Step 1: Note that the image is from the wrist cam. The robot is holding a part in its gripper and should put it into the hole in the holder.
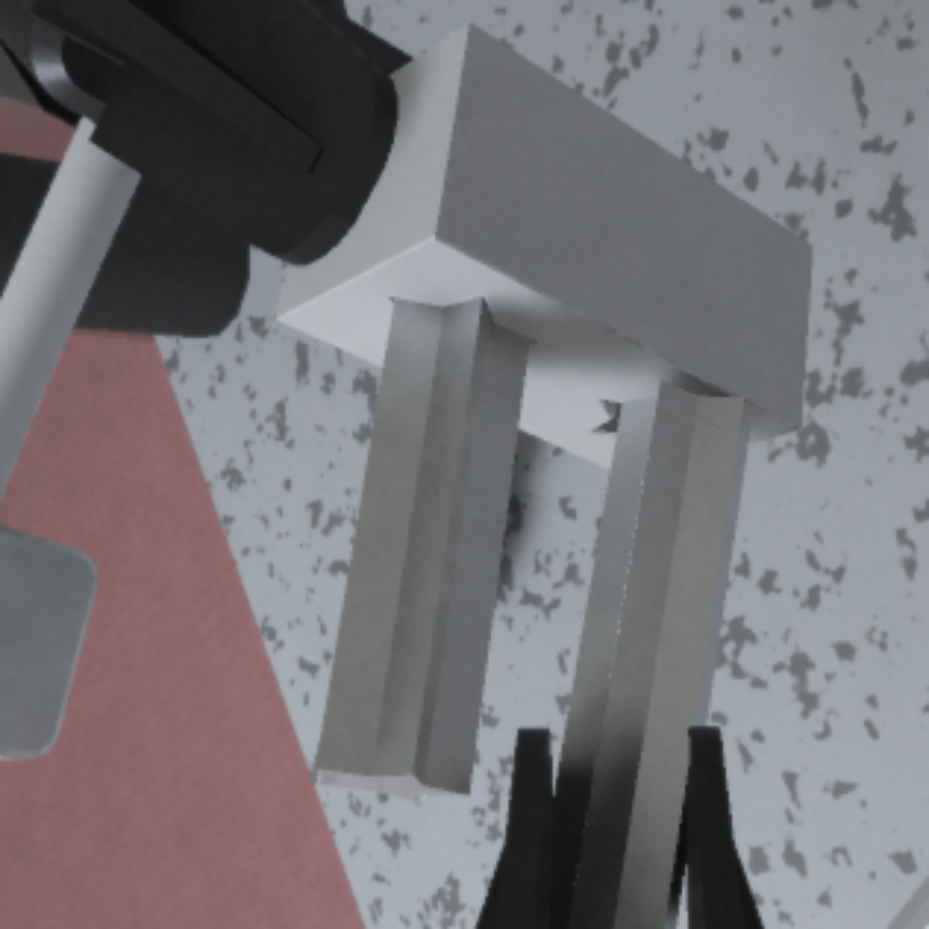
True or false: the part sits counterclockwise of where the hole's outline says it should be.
False.

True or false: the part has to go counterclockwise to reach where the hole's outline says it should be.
True.

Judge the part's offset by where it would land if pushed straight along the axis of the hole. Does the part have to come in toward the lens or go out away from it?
out

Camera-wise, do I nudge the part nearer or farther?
farther

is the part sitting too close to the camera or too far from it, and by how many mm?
too close to the camera, 7.1 mm

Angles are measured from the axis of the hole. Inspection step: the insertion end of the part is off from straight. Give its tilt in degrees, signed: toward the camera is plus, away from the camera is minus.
3.3°

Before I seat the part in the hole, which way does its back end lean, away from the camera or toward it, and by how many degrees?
Away from the camera, by 3.3 degrees.

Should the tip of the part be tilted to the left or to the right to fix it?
The tip should be tilted to the left.

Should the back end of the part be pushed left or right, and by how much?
Right, 3.6°

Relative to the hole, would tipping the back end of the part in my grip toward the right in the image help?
Yes

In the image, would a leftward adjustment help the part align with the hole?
Yes
